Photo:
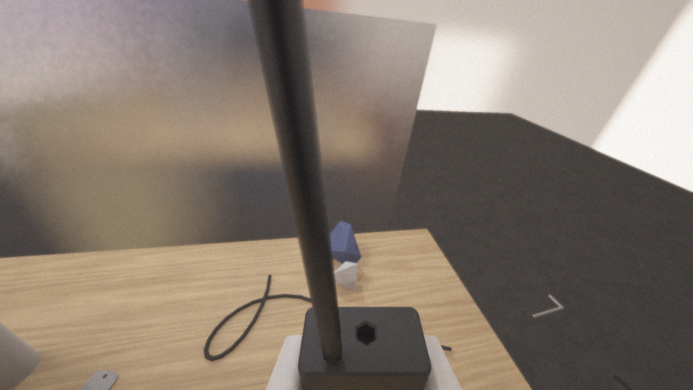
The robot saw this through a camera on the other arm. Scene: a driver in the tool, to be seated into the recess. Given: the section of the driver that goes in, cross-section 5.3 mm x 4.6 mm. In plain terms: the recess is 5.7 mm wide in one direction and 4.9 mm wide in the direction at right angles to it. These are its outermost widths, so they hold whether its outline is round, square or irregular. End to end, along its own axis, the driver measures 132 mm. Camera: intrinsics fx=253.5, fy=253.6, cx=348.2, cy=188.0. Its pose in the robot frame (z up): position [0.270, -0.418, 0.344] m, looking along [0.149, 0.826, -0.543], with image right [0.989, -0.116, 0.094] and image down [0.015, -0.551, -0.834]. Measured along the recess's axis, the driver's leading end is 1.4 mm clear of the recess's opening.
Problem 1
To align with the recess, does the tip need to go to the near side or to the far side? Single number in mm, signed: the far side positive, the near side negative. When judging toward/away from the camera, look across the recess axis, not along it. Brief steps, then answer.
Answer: Tip at (333, 353), recess at (366, 332)
Gap along the axis ≈ 1.4 mm
Pushed straight in, it lands at (333, 356)
Its miss has a component of 24.1 px to the near side
Scale that way ≈ 4.0 px/mm
Offset = 24.1 / 4.0 = 6.0 mm
=> 6.0
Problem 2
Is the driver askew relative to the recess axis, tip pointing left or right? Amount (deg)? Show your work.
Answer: Tip at (333, 353)
50 mm back along its center line: (305, 186)
If it were straight, that would be at (321, 184)
The difference has a component of 15.4 px left
At about 6.92 px/mm, that's 15.4 / 6.92 = 2.2 mm
Its rear end leans asin(2.2 / 50) = 3° that way, so its tip points right
=> 3° right
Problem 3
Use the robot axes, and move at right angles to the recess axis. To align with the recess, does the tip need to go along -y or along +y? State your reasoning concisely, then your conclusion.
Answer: Move right ≈ 8.7 mm, along [0.99, -0.13, 0.09]
Move to the far side ≈ 6.0 mm, along [0.13, 0.99, -0.01]
y: 8.7 × -0.13 + 6.0 × 0.99 = 4.8 mm
=> +y
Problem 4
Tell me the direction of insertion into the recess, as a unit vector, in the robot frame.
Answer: [0.09, -0.02, -1.00]
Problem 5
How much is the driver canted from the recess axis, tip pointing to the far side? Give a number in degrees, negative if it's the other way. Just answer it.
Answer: 0
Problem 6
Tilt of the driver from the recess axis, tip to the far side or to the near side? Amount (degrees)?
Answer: 0°
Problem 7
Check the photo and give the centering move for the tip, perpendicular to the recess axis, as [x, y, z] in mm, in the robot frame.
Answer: [9.4, 4.8, 0.8]
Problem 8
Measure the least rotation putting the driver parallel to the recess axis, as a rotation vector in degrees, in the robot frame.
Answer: [0, 3, 0]
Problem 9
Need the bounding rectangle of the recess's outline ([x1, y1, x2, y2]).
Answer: [357, 323, 375, 343]
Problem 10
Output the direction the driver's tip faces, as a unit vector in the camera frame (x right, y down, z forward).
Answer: [0.04, 0.84, 0.55]
